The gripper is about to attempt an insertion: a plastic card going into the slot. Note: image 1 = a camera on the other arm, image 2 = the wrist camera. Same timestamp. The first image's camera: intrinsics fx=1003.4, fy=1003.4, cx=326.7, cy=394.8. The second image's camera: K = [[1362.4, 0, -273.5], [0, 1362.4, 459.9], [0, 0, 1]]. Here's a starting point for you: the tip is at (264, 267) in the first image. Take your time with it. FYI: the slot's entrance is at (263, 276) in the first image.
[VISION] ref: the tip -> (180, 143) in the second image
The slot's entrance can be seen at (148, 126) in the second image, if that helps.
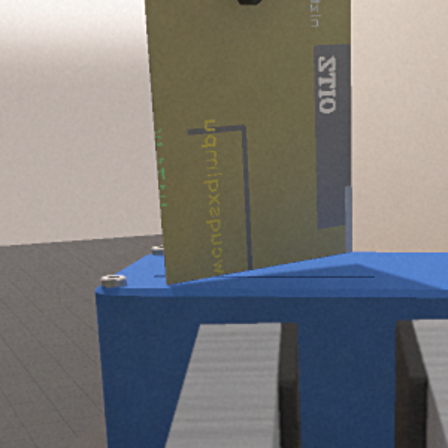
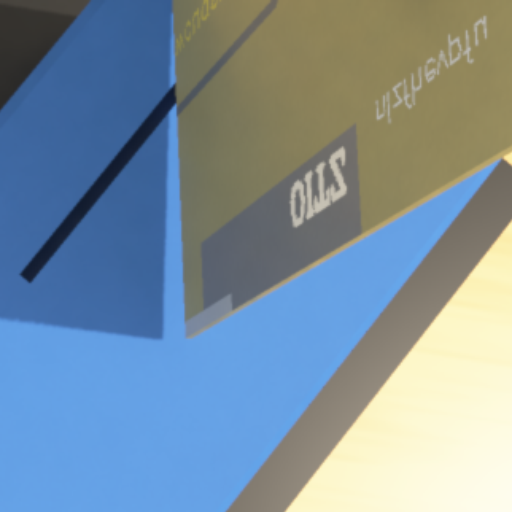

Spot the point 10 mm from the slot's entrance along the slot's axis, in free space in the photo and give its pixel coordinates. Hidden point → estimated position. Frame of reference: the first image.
(262, 236)

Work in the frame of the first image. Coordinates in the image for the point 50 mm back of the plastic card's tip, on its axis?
(255, 58)

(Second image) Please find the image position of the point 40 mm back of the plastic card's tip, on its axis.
(301, 18)

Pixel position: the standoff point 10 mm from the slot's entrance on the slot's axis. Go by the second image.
(175, 103)

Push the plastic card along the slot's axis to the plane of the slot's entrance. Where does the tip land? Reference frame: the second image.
(176, 146)

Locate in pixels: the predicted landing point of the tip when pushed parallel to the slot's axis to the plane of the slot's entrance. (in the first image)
(264, 273)

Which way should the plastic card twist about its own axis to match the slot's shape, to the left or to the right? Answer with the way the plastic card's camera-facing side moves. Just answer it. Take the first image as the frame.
left

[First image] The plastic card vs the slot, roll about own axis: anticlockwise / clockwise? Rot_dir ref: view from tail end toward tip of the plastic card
anticlockwise

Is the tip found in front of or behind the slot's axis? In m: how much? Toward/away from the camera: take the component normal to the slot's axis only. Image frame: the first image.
behind, 0.0048 m

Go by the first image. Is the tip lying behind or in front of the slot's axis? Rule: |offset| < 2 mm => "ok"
behind

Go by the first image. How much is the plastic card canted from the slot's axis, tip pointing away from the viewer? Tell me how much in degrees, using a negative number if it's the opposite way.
4.4
